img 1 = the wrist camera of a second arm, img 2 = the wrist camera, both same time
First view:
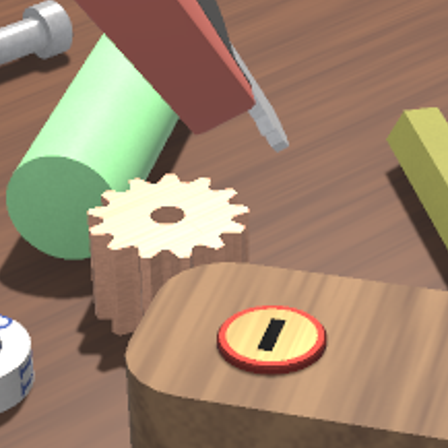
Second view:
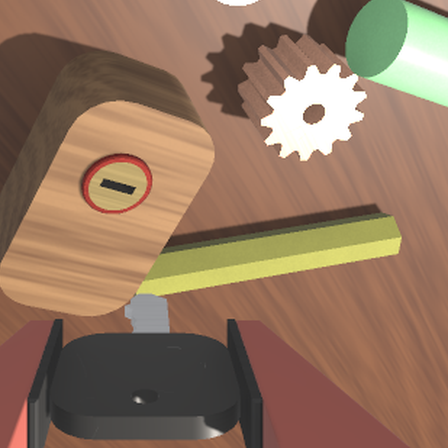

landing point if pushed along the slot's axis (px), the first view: [281, 336]
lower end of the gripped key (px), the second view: [144, 298]
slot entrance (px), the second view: [117, 186]
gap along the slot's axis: 34.8 mm
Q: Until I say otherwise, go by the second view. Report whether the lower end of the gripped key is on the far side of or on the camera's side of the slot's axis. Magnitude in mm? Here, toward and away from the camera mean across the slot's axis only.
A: 1.3 mm to the far side
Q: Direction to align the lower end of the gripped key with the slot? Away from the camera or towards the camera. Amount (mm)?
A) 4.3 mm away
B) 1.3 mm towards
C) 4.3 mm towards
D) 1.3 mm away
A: B
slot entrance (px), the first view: [271, 334]
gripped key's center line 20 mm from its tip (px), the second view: [144, 340]
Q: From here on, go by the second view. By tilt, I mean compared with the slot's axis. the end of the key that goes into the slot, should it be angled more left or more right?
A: left
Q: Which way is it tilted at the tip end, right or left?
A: right
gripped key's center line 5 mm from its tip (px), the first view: [267, 122]
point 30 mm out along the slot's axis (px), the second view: [143, 275]
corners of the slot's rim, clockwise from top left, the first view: [271, 318], [286, 320], [271, 351], [256, 349]
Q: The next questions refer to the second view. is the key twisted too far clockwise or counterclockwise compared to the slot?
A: counterclockwise
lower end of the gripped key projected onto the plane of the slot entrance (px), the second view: [115, 191]
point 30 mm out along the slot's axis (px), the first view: [271, 170]
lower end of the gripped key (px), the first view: [281, 143]
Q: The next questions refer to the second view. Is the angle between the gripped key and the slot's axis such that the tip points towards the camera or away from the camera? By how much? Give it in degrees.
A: 29 degrees away
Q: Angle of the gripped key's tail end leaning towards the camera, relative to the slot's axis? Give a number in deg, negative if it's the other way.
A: 29
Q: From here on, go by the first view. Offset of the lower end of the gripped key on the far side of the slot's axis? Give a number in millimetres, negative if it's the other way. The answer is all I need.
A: -0.4
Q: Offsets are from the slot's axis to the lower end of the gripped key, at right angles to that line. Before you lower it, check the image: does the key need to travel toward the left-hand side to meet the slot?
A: Yes
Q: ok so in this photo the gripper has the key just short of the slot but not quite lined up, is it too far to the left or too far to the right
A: too far to the right
